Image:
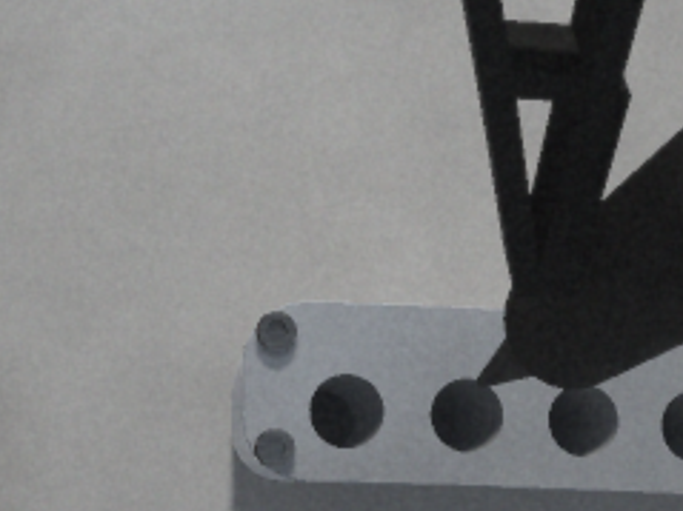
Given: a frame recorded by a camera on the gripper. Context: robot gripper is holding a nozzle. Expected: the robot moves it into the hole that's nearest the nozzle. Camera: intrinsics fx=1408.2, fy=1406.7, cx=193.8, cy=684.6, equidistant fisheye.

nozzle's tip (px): x=483, y=381
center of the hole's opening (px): x=467, y=415
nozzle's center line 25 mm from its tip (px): x=522, y=354
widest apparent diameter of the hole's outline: 74 px
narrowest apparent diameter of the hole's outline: 72 px
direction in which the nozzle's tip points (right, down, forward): [-0.01, -0.07, 1.00]
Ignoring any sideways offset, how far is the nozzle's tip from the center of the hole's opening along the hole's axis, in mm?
Unclear when looking along the axis: about 19 to 44 mm. A look from the side would help.
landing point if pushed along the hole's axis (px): x=455, y=389
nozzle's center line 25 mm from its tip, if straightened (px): x=520, y=369
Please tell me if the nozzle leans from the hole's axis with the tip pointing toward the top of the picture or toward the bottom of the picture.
down
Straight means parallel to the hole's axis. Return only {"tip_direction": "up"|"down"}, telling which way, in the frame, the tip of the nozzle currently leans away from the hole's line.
{"tip_direction": "down"}
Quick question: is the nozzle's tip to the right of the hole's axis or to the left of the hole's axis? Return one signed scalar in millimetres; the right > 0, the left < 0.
-1.9
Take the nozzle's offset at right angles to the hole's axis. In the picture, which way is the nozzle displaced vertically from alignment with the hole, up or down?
Up
